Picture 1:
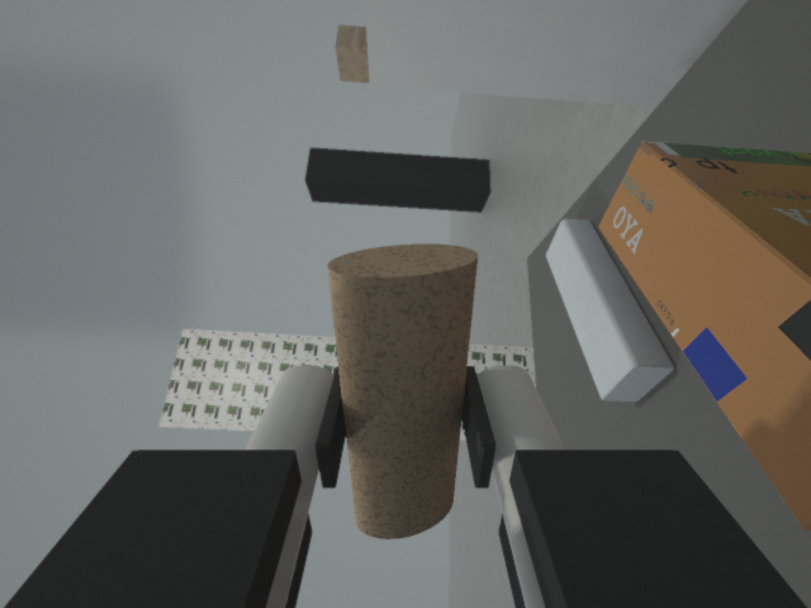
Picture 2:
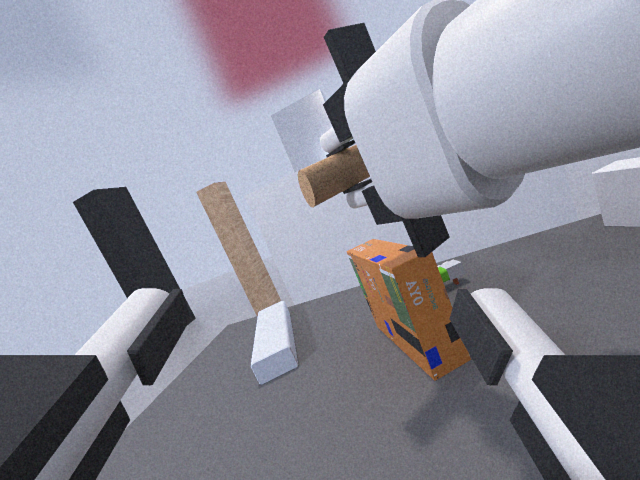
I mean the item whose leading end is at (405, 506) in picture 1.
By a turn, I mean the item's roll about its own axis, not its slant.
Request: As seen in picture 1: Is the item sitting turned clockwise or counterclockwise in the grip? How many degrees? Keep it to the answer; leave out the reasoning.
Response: counterclockwise, 17 degrees
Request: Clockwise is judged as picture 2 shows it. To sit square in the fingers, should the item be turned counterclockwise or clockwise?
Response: counterclockwise
